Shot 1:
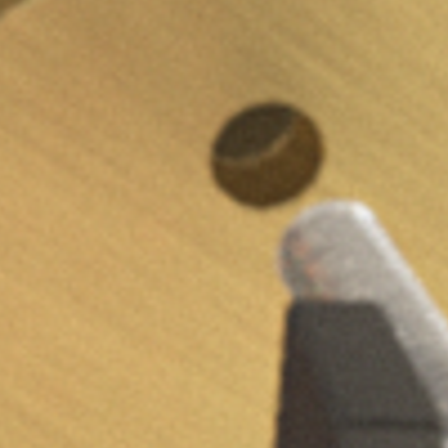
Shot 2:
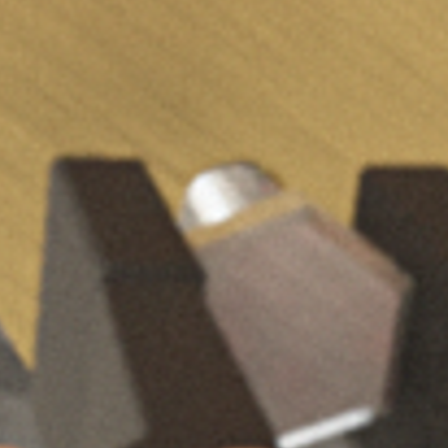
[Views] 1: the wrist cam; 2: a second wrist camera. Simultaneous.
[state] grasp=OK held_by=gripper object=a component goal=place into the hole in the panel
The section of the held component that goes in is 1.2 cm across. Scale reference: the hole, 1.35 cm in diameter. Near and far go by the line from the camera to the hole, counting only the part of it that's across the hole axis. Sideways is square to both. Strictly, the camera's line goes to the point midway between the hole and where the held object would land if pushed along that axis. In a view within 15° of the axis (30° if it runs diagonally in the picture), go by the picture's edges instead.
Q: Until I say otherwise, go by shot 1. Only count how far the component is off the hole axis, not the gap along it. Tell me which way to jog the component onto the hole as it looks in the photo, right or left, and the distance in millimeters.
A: Left, 0.9 millimeters
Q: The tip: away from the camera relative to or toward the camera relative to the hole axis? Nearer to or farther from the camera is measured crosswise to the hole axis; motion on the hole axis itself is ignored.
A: Away
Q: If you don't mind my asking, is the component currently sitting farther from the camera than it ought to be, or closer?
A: farther
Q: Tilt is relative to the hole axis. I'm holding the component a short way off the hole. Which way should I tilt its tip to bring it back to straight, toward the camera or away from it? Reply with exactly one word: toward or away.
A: away
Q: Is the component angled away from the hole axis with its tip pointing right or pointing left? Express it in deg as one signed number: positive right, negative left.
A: -2
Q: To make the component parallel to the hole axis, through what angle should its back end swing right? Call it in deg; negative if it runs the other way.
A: -2
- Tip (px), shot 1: (326, 248)
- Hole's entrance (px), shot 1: (267, 158)
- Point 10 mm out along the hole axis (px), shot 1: (283, 188)
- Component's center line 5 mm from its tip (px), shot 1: (341, 271)
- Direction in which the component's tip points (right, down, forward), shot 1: [-0.19, -0.54, 0.82]
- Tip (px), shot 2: (233, 216)
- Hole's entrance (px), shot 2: (237, 213)
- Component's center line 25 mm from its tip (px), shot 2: (253, 260)
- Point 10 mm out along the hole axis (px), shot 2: (254, 241)
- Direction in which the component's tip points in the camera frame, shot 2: [0.15, -0.17, 0.97]
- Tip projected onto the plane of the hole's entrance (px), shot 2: (208, 175)
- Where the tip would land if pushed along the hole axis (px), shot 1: (298, 198)
